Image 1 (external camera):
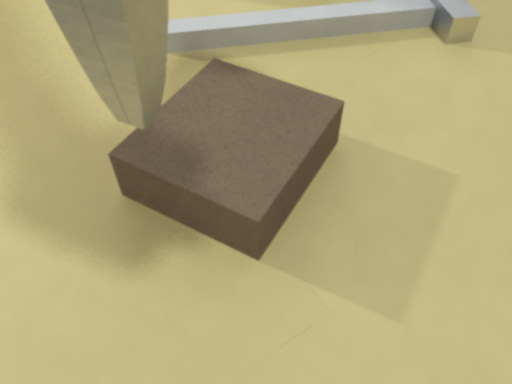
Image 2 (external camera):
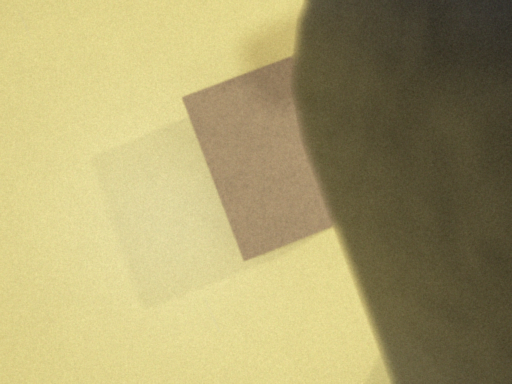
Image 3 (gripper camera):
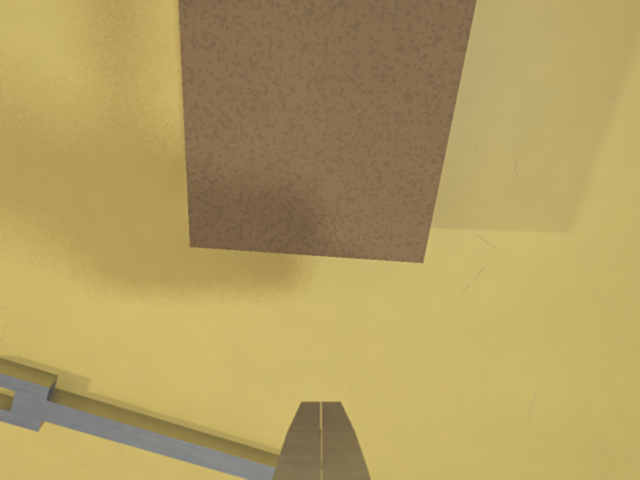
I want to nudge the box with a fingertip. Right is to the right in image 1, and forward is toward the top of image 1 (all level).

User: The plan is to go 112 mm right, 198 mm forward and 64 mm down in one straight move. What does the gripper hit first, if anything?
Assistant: Nothing
